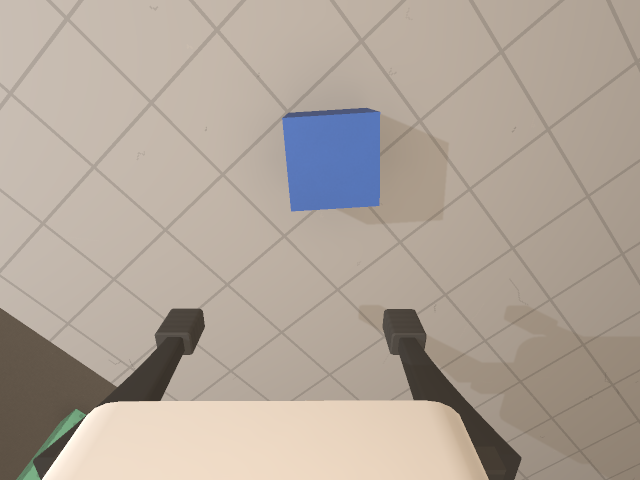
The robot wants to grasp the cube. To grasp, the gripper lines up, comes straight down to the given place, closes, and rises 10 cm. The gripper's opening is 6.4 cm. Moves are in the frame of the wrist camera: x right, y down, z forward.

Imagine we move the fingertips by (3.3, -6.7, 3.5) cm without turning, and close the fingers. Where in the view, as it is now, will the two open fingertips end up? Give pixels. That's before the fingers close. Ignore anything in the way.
(301, 154) and (440, 156)

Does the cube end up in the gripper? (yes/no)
no

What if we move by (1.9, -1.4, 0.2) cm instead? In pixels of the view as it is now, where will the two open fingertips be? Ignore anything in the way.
(258, 279) and (433, 279)

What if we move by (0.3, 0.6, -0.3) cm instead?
(209, 337) and (392, 337)

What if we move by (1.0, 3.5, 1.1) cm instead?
(240, 403) and (404, 403)

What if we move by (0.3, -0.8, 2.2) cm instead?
(227, 287) and (380, 287)

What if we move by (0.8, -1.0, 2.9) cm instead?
(243, 281) and (389, 281)

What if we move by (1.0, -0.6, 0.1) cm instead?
(232, 300) and (409, 300)

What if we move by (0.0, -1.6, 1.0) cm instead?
(213, 270) and (378, 270)

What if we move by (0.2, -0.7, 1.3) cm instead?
(220, 292) and (382, 293)
